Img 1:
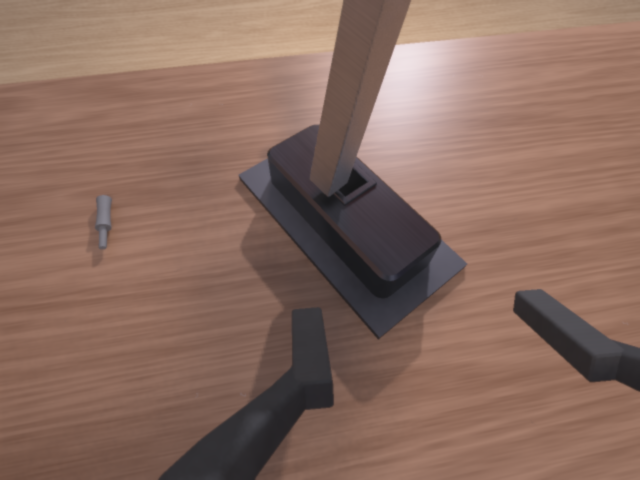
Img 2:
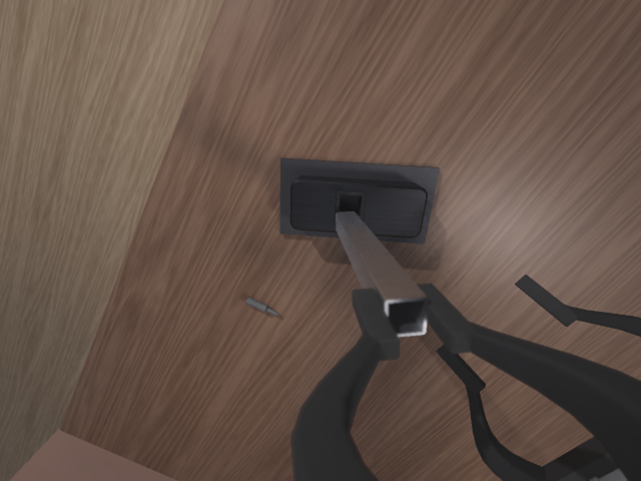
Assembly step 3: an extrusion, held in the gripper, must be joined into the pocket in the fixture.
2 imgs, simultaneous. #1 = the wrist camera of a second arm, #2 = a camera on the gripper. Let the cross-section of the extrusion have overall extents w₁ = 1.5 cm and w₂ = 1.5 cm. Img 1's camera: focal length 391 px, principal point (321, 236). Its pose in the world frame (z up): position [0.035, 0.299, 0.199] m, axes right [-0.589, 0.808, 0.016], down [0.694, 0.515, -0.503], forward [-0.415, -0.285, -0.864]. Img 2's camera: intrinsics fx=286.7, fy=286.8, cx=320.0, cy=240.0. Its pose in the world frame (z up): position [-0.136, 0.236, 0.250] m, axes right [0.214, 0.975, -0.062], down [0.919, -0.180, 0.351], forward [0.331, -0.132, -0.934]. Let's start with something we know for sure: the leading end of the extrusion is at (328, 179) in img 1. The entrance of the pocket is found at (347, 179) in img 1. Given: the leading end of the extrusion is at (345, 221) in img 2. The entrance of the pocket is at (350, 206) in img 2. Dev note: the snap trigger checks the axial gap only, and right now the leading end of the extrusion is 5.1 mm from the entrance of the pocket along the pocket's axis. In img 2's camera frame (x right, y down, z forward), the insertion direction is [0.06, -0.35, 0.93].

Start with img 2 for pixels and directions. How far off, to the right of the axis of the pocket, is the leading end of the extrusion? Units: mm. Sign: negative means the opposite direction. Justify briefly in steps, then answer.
Tip at (345, 221), pocket at (350, 206)
Gap along the axis ≈ 5.1 mm
Pushed straight in, it lands at (345, 219)
Its miss has a component of 6.2 px to the left
Scale that way ≈ 1.29 px/mm
Offset = 6.2 / 1.29 = 4.8 mm
Final answer: -4.8
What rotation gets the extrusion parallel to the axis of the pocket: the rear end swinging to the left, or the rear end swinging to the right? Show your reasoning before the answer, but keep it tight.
Tip at (345, 221)
50 mm back along its center line: (358, 242)
If it were straight, that would be at (347, 244)
The difference has a component of 11.7 px to the right
At about 1.66 px/mm, that's 11.7 / 1.66 = 7.0 mm
Its rear end leans asin(7.0 / 50) = 8° that way, so its tip points to the left
Final answer: Left
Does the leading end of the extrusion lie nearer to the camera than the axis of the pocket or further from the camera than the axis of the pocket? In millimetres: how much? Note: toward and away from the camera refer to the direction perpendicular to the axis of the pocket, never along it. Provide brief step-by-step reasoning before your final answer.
Img 2: tip at (345, 221), pocket at (350, 206)
Img 1: tip at (328, 179), pocket at (347, 179)
Let g be the gap along the axis, d the offset away from img 2's camera, and s the offset to the right in img 2
s ≈ -4.8 mm
In img 2 it looks 10.9 mm out along the axis: 0.24 g + 0.97 d + 0.04 s = 10.9
In img 1 it looks -1.3 mm out along the axis: 0.63 g - 0.65 d - 0.43 s = -1.3
Solving: g = 5.1 mm, d = 10.2 mm
Final answer: Further, 10.2 mm
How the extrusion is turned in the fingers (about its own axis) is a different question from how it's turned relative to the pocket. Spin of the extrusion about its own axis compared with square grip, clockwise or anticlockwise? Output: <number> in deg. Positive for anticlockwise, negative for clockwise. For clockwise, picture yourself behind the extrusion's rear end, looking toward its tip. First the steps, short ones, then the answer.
Across its tip, its midline runs from (335, 221) to (355, 220)
Square in the fingers, that would run from (335, 221) to (355, 220)
So it's rolled about 0°
Final answer: 0
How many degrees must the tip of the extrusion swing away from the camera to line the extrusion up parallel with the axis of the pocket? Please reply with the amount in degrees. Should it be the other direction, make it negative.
-1
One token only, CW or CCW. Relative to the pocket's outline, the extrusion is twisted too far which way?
CCW
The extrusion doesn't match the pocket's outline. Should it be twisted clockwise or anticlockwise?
clockwise
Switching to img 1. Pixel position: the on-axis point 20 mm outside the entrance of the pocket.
(350, 154)
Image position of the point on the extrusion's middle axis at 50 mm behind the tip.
(347, 111)
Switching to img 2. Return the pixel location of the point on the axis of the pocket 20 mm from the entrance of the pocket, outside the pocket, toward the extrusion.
(351, 212)
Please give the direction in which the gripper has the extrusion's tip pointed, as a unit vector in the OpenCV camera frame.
[-0.08, -0.32, 0.95]
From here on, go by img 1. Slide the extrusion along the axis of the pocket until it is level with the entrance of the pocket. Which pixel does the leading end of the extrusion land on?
(328, 185)
